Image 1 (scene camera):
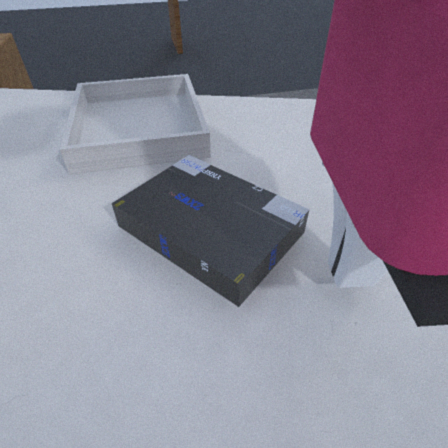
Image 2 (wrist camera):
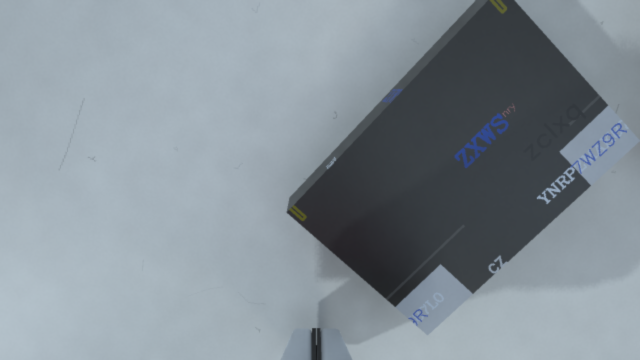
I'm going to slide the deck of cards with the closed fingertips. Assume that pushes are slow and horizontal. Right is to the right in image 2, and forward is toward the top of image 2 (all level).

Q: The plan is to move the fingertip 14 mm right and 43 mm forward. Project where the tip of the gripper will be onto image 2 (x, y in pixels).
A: [358, 231]

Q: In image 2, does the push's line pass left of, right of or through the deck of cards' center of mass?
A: Left of it

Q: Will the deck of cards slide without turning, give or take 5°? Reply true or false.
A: false

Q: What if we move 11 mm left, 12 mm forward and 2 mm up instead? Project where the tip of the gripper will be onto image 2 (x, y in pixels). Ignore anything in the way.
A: [282, 320]

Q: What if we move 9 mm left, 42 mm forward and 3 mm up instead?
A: [287, 237]
